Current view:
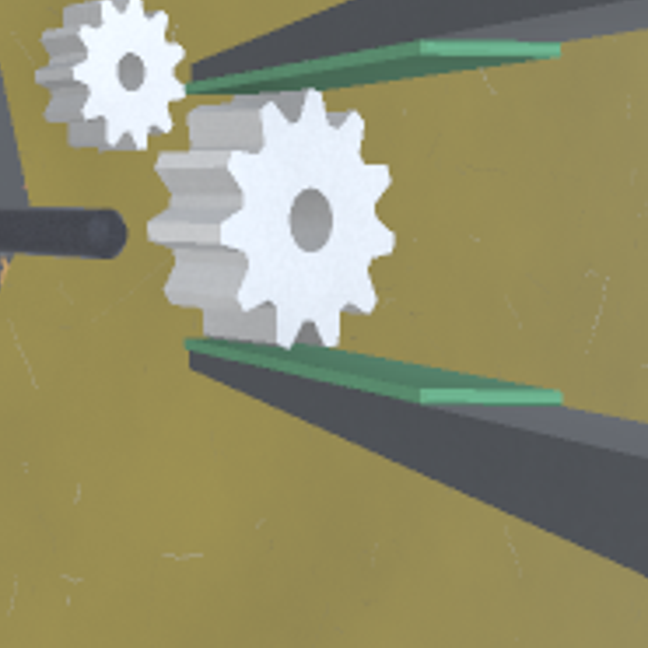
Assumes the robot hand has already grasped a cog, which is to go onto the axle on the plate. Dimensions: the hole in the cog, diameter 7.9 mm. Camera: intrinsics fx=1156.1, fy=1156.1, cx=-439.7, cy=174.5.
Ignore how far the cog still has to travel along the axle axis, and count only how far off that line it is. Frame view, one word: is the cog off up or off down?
up
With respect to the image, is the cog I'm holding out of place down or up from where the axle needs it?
up
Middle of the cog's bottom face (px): (236, 218)
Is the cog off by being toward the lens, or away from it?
Toward the lens, 1 mm.
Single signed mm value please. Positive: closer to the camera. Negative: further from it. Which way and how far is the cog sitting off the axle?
1
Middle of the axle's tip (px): (117, 234)
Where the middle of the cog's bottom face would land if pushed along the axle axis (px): (112, 216)
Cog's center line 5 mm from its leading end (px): (273, 219)
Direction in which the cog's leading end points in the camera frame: [-0.39, 0.01, 0.92]
